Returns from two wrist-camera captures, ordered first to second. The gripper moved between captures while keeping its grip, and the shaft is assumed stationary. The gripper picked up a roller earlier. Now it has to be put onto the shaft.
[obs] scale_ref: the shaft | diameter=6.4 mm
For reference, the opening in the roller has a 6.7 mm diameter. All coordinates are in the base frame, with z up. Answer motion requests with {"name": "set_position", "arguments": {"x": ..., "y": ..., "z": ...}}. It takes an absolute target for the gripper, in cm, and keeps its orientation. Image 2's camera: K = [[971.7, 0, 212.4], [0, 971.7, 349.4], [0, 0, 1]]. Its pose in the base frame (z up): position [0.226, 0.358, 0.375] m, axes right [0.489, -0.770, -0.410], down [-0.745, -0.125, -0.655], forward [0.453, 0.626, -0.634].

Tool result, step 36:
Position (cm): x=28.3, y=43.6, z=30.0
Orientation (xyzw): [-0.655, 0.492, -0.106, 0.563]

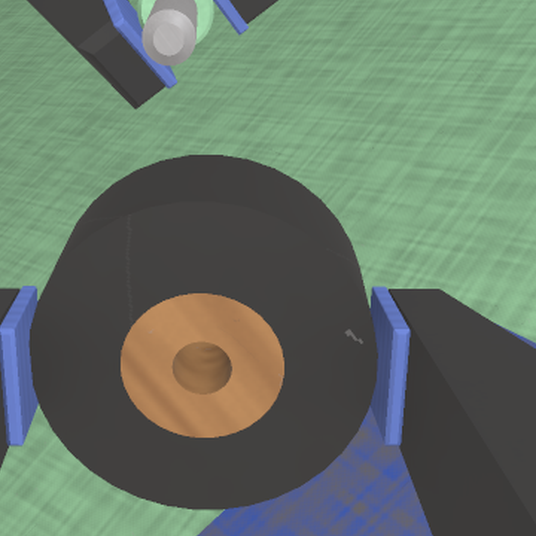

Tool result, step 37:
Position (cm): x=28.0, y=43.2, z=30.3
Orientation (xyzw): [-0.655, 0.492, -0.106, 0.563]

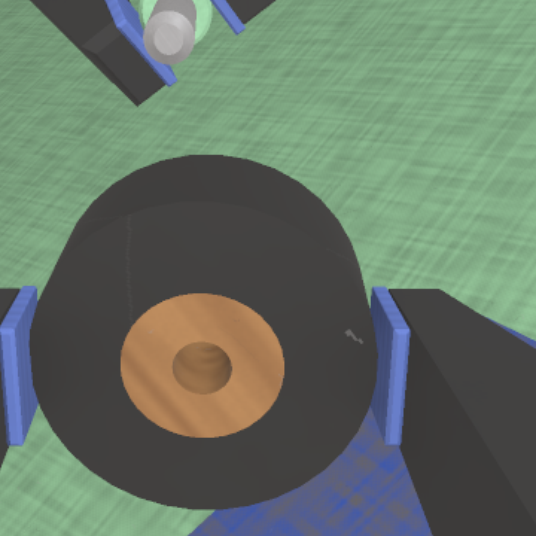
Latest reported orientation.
[-0.655, 0.492, -0.106, 0.563]
